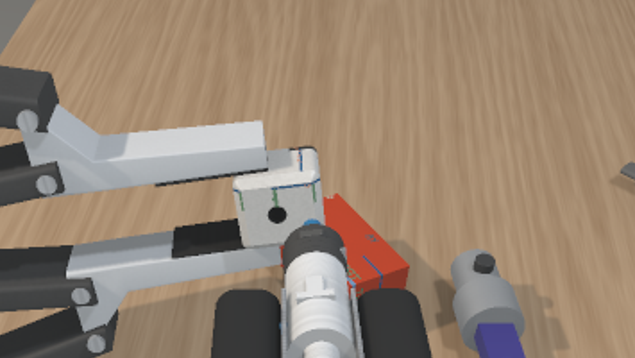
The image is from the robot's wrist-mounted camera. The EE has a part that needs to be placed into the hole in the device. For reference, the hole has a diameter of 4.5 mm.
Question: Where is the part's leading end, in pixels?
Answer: (312, 227)
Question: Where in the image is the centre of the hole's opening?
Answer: (277, 215)
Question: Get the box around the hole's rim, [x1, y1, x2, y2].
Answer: [267, 206, 286, 223]
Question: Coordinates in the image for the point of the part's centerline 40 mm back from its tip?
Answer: (319, 332)
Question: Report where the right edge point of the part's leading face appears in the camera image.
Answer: (322, 226)
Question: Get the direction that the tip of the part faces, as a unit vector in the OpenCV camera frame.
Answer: [-0.01, -0.60, 0.80]
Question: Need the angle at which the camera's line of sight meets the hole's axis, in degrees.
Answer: 27°
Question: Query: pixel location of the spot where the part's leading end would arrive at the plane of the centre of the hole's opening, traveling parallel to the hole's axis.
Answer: (309, 193)
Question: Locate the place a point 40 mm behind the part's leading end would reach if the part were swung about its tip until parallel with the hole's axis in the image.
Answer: (319, 332)
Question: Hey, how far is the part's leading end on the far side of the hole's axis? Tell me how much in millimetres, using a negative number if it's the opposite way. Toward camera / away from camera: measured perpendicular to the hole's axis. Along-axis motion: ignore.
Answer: -5.2
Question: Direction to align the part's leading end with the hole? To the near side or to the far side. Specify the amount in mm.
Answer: Far side, 5.2 mm
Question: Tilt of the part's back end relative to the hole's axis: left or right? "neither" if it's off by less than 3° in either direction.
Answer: neither
